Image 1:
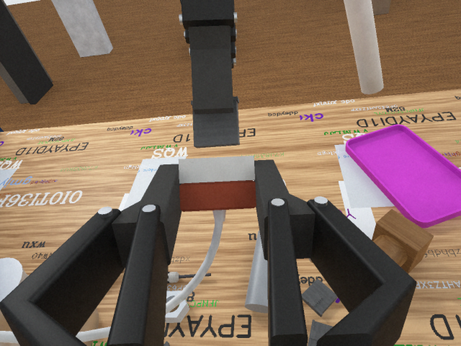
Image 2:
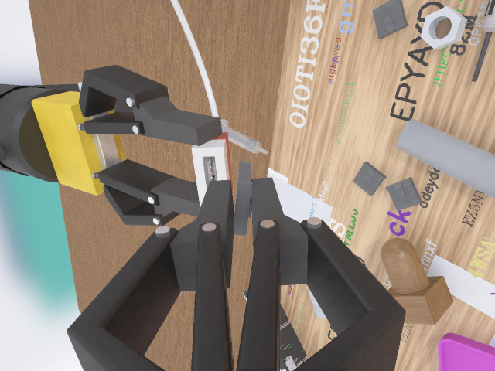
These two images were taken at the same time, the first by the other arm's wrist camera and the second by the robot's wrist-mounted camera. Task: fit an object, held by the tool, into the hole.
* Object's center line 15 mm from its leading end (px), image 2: (242, 198)
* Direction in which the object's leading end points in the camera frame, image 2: [-0.02, -0.44, 0.90]
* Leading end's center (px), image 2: (242, 183)
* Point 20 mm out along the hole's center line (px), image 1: (215, 117)
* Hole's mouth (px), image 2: (211, 178)
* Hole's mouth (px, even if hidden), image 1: (217, 158)
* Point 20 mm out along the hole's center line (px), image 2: (205, 197)
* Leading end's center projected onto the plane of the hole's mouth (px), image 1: (217, 160)
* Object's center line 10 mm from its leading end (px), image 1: (216, 127)
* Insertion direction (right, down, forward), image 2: [0.02, -0.44, 0.90]
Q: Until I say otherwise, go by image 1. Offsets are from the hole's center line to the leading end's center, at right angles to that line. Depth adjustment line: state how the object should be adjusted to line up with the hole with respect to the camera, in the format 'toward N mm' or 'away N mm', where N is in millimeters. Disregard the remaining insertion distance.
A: toward 16.8 mm
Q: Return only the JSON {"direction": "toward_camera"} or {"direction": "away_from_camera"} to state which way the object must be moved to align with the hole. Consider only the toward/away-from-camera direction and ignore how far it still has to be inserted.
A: {"direction": "toward_camera"}
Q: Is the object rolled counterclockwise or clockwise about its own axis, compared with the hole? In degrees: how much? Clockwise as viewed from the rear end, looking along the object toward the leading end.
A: 9° clockwise
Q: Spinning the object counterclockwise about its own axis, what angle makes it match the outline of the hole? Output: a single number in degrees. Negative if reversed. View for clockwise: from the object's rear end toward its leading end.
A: 9
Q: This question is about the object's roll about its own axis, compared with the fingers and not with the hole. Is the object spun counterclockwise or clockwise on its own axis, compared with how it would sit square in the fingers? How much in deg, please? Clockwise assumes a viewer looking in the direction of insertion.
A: 9° clockwise
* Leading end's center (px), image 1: (216, 146)
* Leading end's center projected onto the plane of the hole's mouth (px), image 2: (243, 176)
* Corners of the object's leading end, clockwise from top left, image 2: (239, 160), (250, 161), (245, 204), (235, 204)
